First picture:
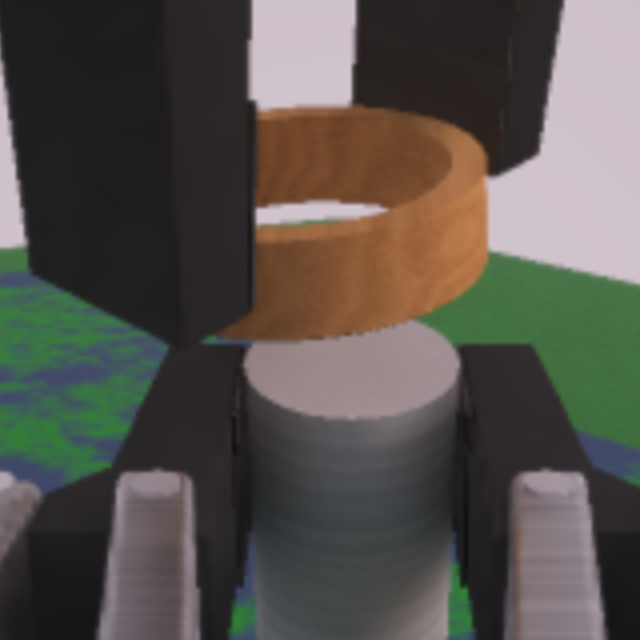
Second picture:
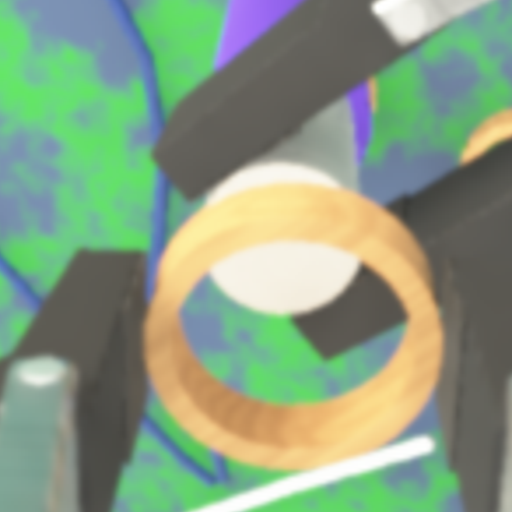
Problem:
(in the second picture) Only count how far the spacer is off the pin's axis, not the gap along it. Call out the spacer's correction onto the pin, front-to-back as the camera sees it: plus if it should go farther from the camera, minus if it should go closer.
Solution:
-5.2 mm
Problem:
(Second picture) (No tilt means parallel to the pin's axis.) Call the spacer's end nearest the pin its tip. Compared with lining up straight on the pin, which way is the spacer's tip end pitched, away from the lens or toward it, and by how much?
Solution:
Toward the lens, 3.9°
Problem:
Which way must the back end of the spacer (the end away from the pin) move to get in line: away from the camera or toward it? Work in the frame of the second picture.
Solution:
Toward it
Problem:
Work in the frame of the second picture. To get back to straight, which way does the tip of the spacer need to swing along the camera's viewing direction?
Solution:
Away from the camera
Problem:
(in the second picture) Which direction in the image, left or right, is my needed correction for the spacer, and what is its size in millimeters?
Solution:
Left, 2.2 mm
